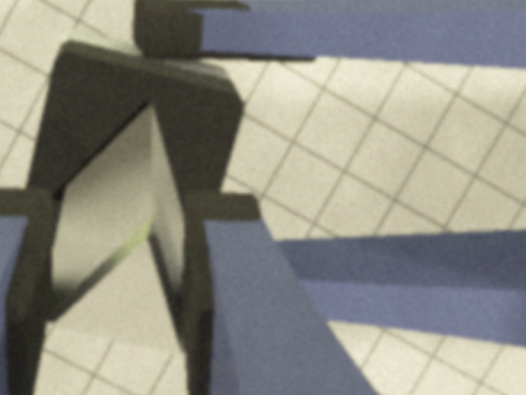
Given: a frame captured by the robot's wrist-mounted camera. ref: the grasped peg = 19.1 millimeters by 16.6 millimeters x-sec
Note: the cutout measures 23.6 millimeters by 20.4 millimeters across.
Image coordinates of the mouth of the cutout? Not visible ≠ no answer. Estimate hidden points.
(126, 177)
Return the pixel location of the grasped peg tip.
(133, 166)
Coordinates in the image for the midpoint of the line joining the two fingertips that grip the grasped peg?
(117, 246)
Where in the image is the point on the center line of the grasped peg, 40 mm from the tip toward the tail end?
(129, 272)
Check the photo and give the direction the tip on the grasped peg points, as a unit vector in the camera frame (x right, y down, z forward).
[0.01, -0.40, 0.91]
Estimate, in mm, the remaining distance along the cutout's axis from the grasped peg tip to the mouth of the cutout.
8.2 mm
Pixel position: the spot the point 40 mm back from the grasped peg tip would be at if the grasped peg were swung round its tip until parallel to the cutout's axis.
(136, 249)
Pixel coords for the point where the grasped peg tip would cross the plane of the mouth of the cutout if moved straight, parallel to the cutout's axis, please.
(133, 154)
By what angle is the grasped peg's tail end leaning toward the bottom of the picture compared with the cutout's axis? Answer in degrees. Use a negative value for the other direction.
4.5
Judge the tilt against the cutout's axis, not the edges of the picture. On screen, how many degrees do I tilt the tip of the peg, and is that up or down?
4.5°, down
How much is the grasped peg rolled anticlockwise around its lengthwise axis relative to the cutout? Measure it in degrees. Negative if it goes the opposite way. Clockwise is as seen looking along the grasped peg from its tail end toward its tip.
-0.3
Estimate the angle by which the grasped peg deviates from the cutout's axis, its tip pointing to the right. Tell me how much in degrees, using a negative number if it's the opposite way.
1.3
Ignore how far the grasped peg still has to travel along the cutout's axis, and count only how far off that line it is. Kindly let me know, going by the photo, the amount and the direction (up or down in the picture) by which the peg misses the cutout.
Up, 4.0 mm
